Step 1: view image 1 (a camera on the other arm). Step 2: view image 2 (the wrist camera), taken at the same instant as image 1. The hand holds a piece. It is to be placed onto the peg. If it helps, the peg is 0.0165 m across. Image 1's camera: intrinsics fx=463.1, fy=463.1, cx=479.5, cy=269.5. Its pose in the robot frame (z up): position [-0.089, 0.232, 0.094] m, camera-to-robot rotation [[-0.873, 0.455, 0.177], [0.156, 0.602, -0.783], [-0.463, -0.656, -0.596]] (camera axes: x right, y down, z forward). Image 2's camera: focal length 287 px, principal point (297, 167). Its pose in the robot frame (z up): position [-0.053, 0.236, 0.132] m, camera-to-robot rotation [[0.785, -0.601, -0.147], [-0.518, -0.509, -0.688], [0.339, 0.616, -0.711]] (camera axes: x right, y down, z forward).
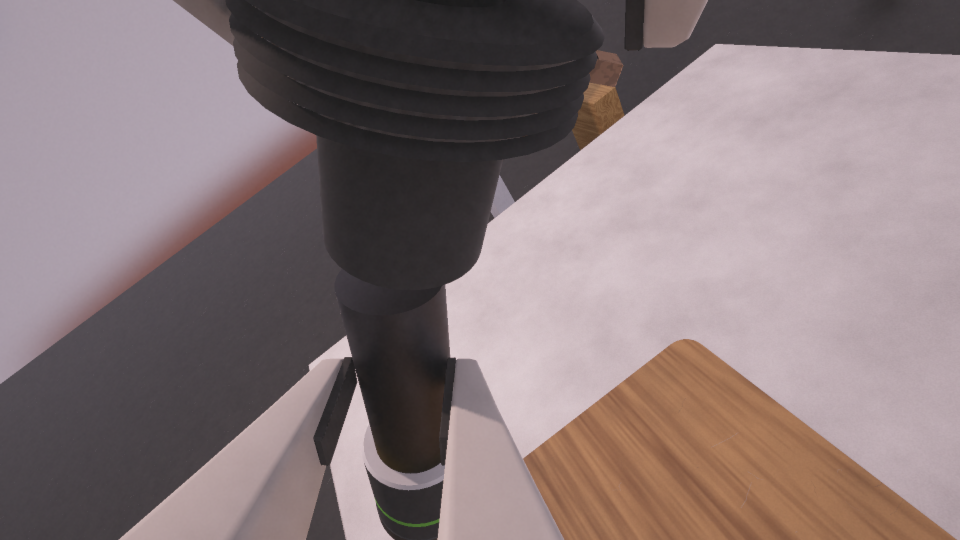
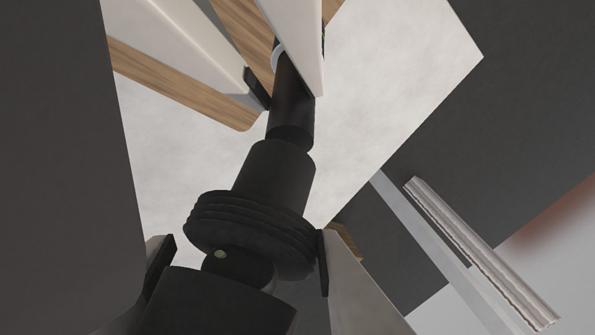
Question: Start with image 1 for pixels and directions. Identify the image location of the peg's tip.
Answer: (390, 277)
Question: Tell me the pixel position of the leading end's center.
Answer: (405, 235)
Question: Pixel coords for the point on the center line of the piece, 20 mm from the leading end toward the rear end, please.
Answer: (416, 103)
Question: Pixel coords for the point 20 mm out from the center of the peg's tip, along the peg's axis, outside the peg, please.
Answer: (370, 152)
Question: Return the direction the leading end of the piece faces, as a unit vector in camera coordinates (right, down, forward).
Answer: [-0.18, 0.72, 0.67]
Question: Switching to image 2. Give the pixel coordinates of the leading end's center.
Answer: (282, 162)
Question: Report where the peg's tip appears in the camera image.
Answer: (289, 141)
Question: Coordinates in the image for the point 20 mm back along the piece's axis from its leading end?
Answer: (262, 215)
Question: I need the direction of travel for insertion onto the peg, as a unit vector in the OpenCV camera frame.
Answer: [0.06, -0.82, 0.56]
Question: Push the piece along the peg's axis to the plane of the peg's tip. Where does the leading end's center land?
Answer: (284, 146)
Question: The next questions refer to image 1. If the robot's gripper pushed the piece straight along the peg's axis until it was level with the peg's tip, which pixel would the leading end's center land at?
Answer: (409, 269)
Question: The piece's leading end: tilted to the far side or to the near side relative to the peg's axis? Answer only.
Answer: far side
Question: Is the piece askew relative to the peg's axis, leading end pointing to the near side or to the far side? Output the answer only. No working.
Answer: far side
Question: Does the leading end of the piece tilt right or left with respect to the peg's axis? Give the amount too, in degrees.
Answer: 9° left
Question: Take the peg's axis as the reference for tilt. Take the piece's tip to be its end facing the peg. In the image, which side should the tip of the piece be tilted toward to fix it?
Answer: Right
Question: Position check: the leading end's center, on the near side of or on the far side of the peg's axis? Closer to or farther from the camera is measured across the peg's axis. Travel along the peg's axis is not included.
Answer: far side
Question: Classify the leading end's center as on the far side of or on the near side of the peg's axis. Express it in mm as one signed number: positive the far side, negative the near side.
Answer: 1.3
